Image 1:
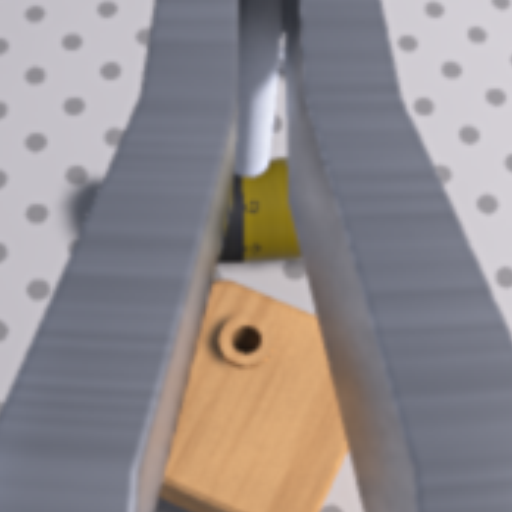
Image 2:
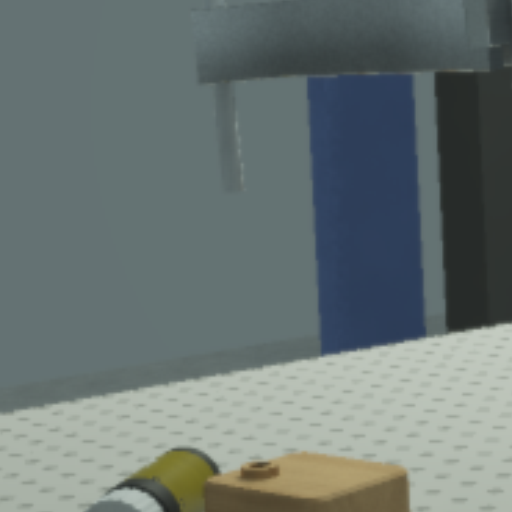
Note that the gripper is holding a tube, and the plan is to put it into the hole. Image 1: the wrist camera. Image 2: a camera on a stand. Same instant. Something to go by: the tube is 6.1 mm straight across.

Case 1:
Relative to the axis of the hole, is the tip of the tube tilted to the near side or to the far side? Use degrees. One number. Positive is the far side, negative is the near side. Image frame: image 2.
-1
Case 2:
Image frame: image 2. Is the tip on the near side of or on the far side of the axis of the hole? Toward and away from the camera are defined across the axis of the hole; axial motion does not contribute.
near side
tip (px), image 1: (247, 158)
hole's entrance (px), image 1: (246, 339)
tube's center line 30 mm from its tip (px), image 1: (257, 35)
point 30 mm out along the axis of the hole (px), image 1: (254, 292)
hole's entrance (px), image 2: (260, 464)
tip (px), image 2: (233, 191)
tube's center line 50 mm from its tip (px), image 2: (215, 19)
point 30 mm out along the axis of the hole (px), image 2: (254, 363)
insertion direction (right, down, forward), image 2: [0.05, 1.00, 0.06]
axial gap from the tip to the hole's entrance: 81.2 mm
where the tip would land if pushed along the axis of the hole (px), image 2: (248, 467)
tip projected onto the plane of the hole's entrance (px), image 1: (230, 329)
